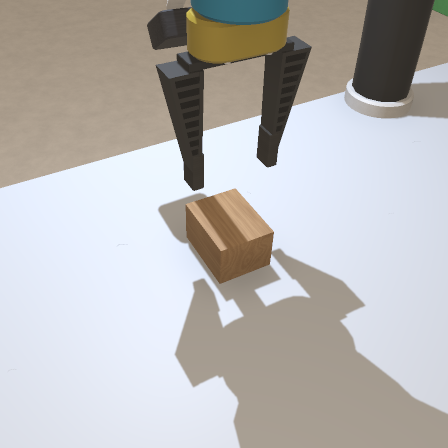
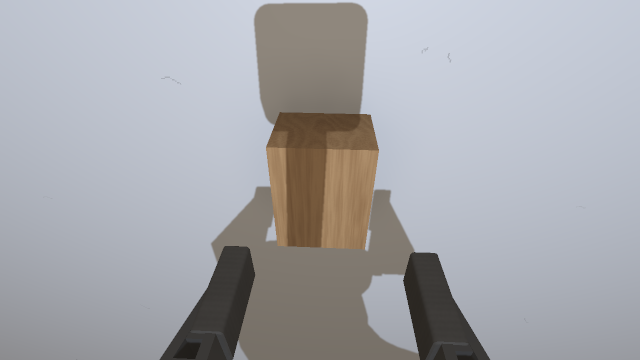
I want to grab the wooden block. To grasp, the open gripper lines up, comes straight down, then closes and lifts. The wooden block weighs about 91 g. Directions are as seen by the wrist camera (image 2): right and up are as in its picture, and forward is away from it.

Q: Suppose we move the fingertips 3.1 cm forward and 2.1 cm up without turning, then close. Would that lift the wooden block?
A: No
